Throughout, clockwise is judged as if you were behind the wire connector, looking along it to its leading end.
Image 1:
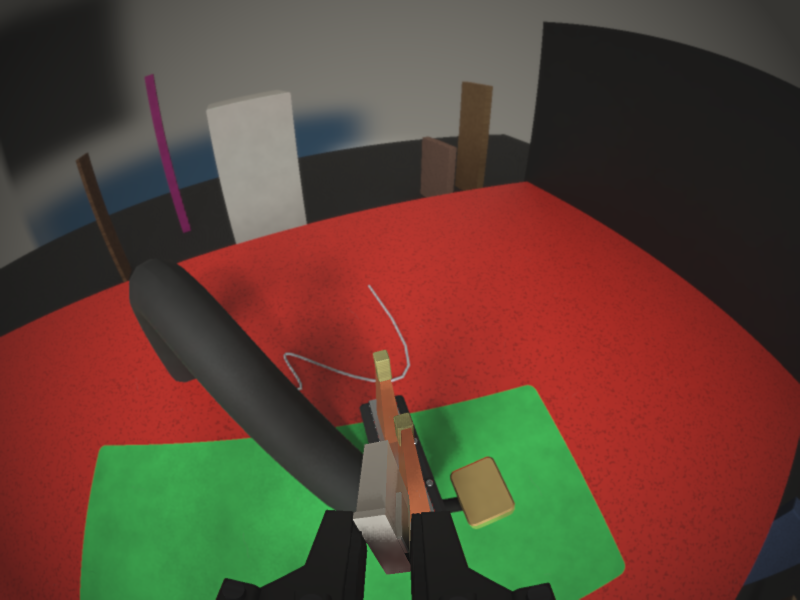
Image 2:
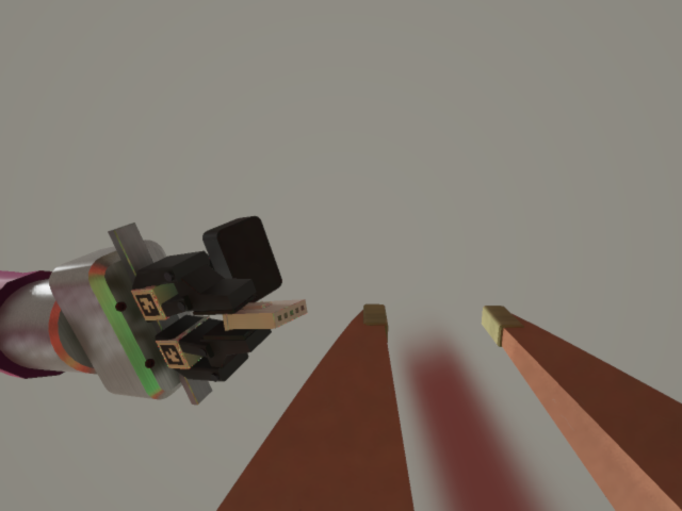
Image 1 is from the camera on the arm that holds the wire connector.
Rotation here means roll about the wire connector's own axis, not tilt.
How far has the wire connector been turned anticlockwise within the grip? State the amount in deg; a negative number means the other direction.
15

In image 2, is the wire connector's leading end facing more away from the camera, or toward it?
toward
